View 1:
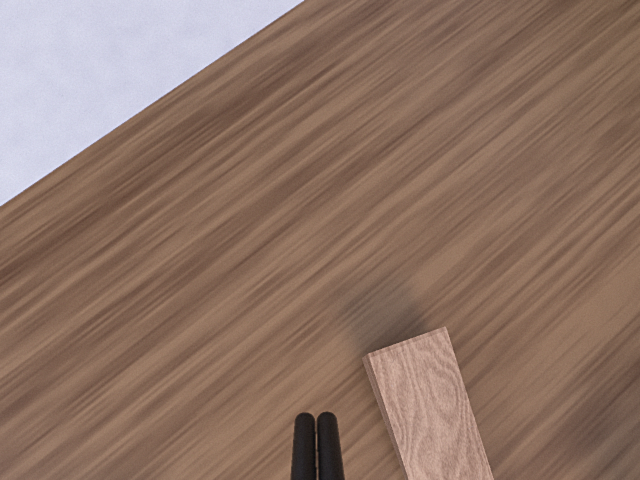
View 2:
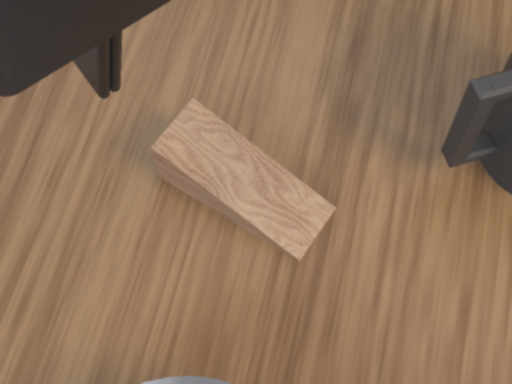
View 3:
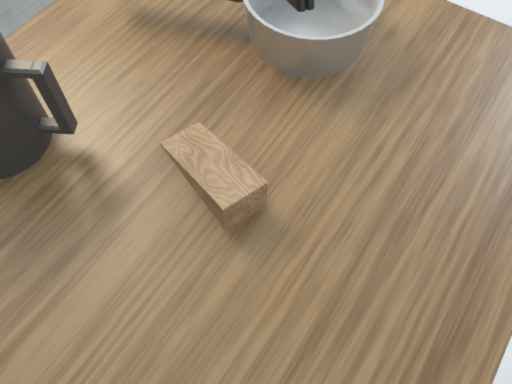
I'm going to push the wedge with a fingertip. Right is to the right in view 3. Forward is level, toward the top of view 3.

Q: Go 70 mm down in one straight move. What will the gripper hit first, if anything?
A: Nothing
